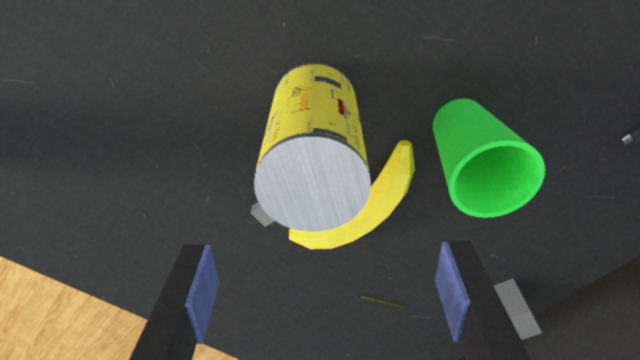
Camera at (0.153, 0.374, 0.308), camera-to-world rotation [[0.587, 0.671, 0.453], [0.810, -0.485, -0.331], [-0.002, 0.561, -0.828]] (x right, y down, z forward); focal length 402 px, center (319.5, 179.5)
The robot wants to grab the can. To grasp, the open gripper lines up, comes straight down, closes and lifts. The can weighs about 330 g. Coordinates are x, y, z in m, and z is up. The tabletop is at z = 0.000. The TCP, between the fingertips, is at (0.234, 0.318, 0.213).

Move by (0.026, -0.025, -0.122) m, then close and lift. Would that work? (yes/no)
yes

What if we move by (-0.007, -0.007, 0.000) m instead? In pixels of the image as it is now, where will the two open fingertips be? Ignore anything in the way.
(186, 261) and (410, 258)

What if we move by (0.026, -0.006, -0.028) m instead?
(263, 255) and (437, 253)

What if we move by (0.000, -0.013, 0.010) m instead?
(180, 304) and (410, 301)

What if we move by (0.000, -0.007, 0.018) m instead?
(184, 316) and (430, 313)

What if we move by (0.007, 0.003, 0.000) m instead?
(235, 272) and (455, 270)

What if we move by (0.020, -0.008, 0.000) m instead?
(238, 305) and (443, 303)

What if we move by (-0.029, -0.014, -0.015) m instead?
(137, 199) and (353, 196)

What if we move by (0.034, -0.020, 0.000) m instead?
(239, 335) and (430, 333)
